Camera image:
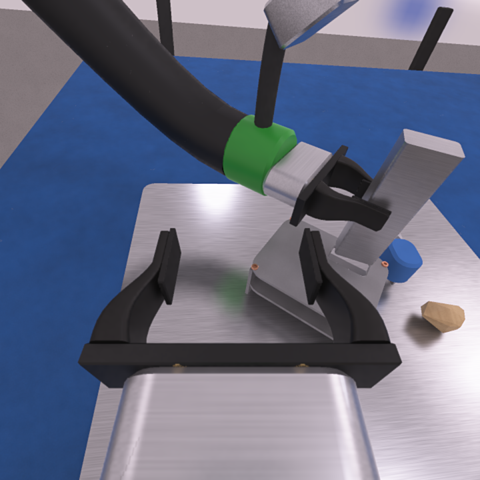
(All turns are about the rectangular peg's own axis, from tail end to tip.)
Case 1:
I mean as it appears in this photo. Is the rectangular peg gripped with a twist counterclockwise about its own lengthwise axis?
Yes

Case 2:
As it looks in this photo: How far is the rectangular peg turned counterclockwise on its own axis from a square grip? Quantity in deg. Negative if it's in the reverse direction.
15.7
